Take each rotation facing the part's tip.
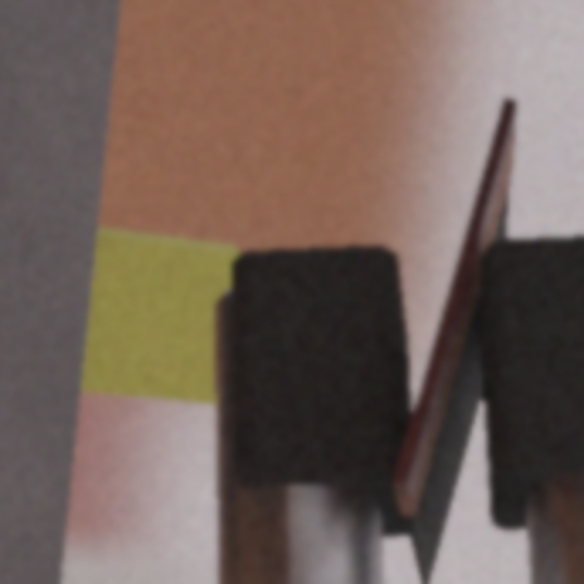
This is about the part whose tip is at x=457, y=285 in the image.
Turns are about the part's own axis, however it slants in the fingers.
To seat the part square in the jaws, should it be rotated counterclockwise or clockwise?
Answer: Counterclockwise

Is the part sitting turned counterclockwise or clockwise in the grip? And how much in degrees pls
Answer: Clockwise, 18°
